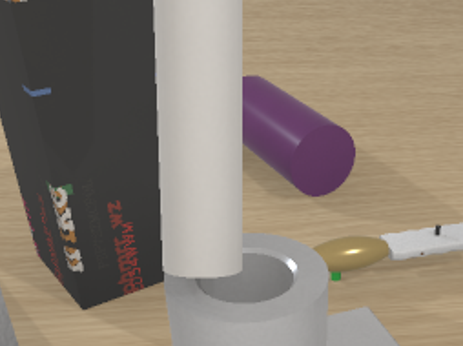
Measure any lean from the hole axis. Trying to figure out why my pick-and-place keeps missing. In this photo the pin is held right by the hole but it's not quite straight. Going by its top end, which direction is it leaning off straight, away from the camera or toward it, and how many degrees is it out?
Away from the camera, 20°
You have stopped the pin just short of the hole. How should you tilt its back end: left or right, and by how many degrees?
Left, 4°
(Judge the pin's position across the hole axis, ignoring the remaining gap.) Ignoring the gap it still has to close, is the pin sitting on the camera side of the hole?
Yes
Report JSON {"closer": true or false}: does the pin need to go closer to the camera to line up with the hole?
{"closer": false}
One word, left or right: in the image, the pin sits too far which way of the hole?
left
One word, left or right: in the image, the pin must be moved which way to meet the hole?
right
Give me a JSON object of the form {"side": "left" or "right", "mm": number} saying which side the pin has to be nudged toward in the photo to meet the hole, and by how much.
{"side": "right", "mm": 6.8}
